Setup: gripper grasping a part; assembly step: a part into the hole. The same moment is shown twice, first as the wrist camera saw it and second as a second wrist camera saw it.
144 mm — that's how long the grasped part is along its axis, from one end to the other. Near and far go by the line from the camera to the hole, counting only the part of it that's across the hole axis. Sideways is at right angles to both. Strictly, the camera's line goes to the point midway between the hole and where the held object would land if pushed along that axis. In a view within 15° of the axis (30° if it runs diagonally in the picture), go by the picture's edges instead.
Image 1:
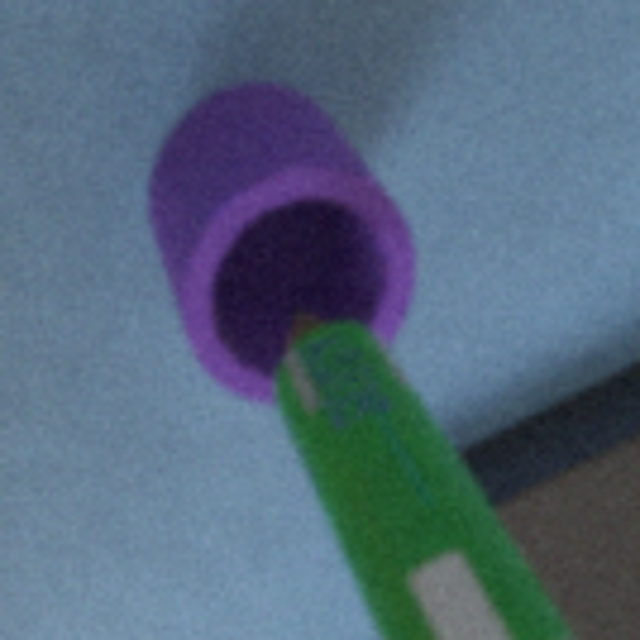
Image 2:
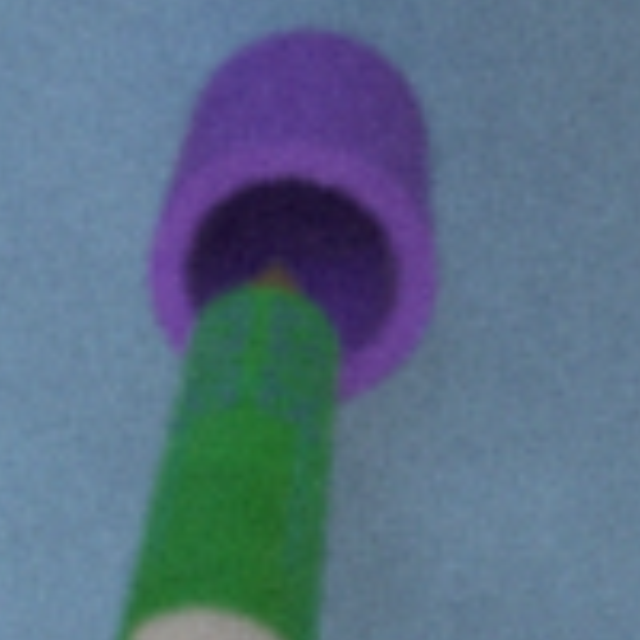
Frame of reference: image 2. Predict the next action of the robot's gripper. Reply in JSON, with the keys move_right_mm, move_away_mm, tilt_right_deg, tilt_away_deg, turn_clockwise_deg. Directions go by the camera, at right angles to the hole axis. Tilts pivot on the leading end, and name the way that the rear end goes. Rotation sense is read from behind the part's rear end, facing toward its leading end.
{"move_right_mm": 1.4, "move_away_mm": 1.8, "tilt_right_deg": 1, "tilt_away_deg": 0, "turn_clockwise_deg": 0}
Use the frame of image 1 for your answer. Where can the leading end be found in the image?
(298, 317)
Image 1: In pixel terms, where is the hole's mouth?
(298, 292)
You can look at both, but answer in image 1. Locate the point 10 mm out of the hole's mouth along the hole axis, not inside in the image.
(313, 321)
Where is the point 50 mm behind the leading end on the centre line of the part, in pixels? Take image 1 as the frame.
(395, 497)
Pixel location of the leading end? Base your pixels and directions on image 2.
(277, 268)
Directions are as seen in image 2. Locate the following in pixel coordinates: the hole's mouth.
(290, 280)
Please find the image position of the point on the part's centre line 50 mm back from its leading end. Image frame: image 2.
(237, 519)
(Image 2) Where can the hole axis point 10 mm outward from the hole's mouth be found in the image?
(285, 319)
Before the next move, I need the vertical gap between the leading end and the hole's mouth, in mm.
2.0 mm
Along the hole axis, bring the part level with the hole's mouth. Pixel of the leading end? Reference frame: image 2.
(278, 261)
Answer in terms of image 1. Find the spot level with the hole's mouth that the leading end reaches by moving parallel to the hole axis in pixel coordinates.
(295, 311)
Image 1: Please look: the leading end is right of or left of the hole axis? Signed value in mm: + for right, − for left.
-1.3
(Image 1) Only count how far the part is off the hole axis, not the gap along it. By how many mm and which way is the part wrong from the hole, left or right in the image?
1.3 mm left
